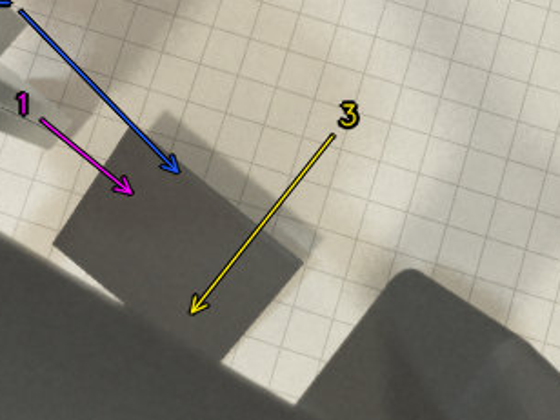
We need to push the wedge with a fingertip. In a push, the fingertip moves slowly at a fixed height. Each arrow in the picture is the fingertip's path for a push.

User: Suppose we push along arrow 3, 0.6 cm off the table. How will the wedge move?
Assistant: It slides, and turns clockwise by about 35° (seen from above).
